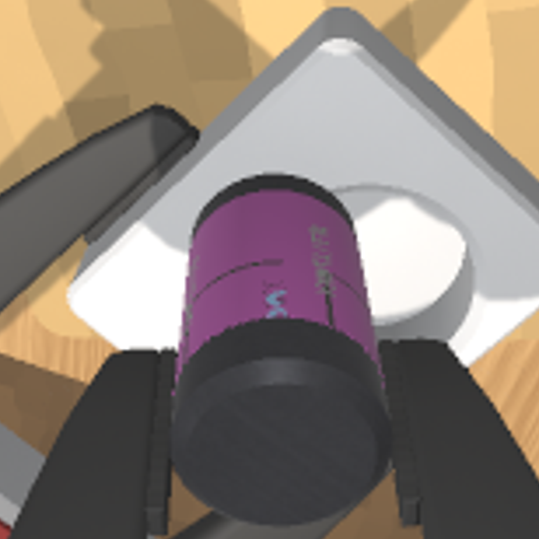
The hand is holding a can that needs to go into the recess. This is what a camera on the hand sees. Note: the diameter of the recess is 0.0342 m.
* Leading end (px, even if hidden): (273, 242)
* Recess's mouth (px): (366, 293)
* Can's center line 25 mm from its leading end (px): (277, 330)
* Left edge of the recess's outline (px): (257, 288)
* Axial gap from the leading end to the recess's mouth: 1.0 mm
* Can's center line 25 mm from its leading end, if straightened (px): (261, 331)

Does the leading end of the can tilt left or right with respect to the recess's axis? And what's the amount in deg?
5° left

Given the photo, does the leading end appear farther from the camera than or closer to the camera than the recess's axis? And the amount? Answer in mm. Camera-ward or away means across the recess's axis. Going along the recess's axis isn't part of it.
8.9 mm closer

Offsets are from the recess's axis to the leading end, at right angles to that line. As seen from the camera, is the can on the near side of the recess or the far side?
near
